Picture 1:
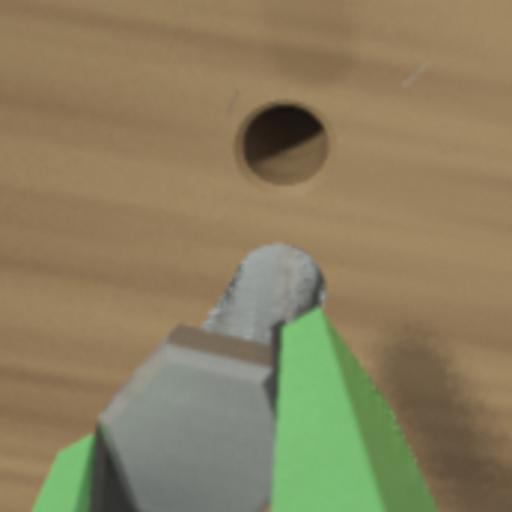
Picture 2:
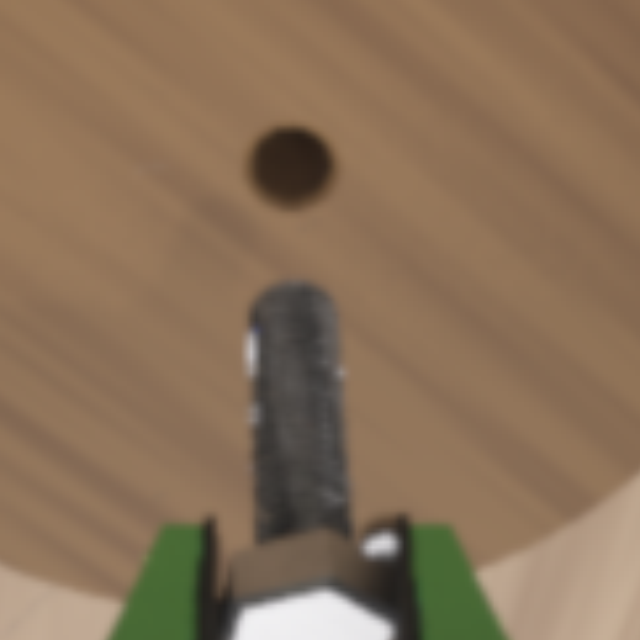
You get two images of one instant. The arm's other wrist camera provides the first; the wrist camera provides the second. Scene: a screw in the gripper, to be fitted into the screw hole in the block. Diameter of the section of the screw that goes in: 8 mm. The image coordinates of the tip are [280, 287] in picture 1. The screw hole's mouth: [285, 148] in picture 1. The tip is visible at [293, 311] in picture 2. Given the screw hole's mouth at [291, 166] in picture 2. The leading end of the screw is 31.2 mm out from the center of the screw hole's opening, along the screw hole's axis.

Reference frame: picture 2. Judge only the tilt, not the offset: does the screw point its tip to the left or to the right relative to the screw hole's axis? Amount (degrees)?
1° left
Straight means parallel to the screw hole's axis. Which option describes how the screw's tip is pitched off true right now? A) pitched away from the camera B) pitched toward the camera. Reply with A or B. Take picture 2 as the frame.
B
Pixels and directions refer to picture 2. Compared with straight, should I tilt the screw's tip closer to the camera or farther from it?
Farther from the camera.
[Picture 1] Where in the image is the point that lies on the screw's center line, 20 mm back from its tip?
[242, 363]
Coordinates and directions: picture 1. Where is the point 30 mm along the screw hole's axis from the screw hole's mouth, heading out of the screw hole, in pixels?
[282, 283]
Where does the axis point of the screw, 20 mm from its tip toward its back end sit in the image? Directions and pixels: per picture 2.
[301, 474]
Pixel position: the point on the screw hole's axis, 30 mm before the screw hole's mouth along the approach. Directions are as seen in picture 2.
[292, 302]
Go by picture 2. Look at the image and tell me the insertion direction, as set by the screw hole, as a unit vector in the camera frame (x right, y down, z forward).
[0.01, -0.57, 0.82]
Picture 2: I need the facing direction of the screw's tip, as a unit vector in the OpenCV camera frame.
[-0.02, -0.73, 0.69]
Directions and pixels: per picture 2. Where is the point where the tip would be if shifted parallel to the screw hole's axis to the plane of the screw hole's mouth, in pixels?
[291, 169]
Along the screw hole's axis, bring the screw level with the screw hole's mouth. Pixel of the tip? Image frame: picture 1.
[283, 146]
